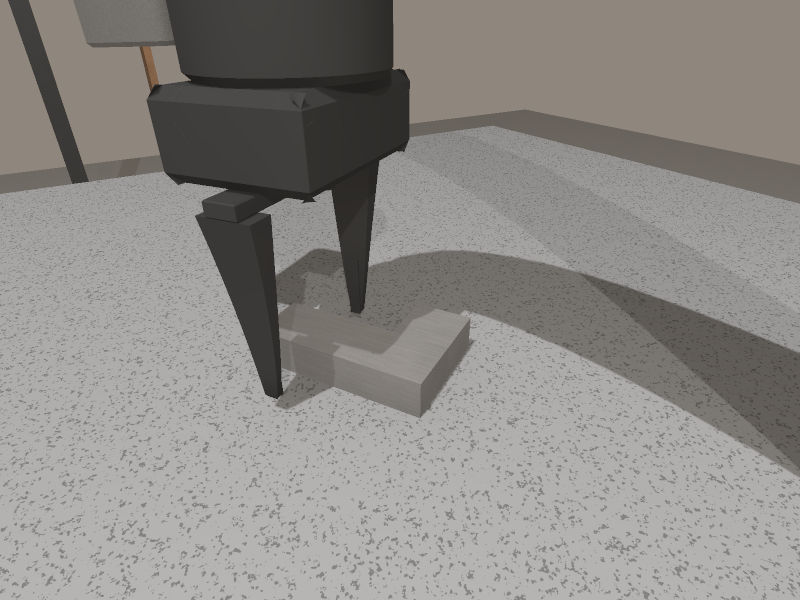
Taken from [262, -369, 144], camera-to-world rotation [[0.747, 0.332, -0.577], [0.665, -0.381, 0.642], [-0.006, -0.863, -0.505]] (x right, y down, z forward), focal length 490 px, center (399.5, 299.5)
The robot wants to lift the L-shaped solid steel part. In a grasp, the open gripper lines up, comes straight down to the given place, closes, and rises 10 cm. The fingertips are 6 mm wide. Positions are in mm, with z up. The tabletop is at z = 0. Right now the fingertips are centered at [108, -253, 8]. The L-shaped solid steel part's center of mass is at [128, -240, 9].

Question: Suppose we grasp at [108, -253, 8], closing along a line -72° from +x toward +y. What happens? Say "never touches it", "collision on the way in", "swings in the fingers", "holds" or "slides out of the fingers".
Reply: holds
